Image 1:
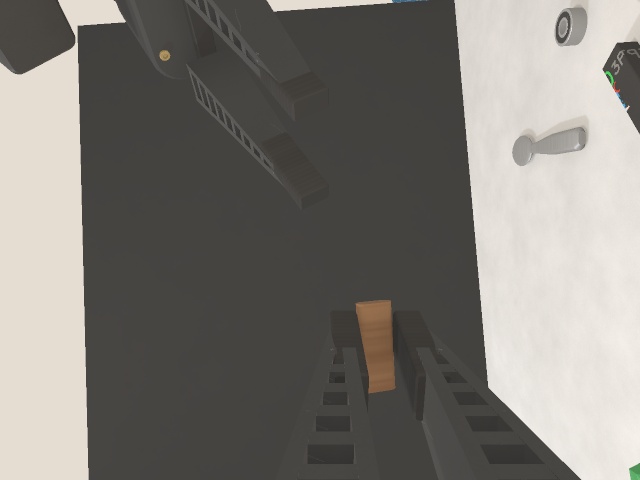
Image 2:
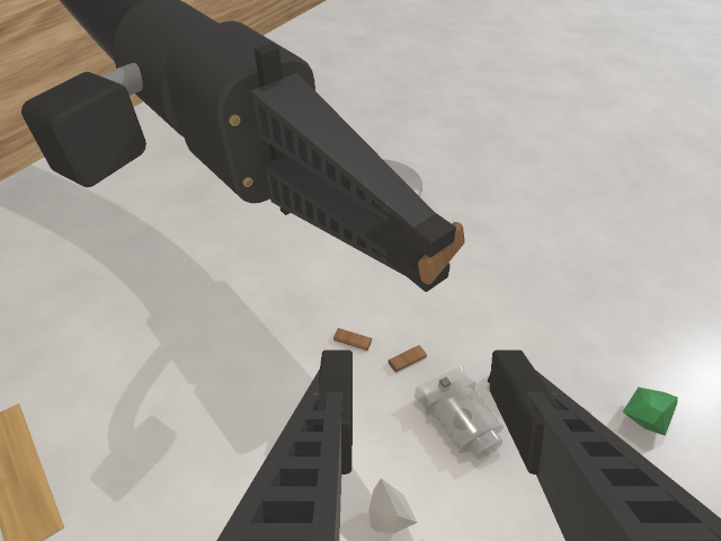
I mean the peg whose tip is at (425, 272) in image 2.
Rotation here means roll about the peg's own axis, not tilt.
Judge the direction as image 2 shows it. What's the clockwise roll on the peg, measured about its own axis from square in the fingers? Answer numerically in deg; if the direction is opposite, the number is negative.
-16
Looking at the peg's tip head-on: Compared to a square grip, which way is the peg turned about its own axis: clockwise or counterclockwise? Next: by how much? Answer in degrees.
16° counterclockwise
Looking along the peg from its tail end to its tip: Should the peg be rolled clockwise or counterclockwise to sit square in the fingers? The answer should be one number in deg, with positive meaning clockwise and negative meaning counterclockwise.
-16
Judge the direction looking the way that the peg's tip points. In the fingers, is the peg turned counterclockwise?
no
